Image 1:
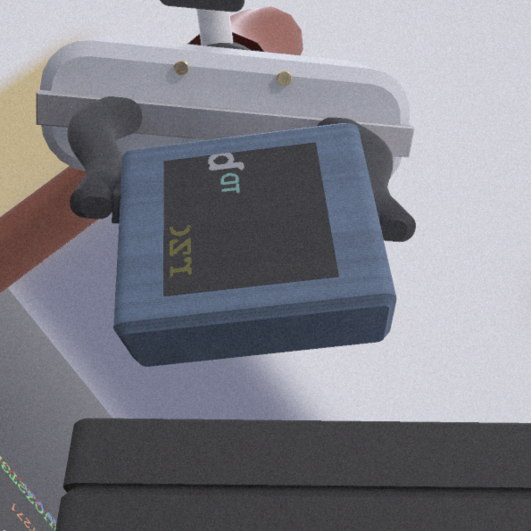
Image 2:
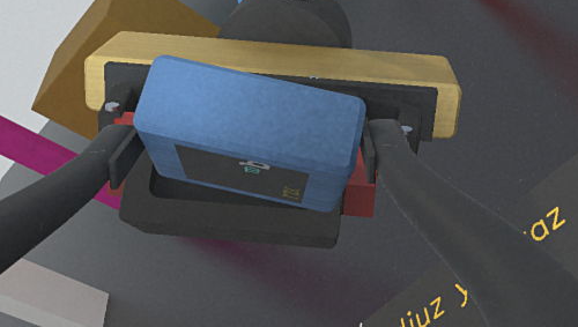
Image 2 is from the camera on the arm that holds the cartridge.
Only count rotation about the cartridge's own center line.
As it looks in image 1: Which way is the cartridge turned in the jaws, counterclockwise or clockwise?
Counterclockwise

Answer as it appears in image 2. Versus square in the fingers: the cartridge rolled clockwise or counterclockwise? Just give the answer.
Clockwise

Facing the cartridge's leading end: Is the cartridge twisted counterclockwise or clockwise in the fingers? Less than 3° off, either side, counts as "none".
Counterclockwise

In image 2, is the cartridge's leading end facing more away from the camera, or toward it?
Away
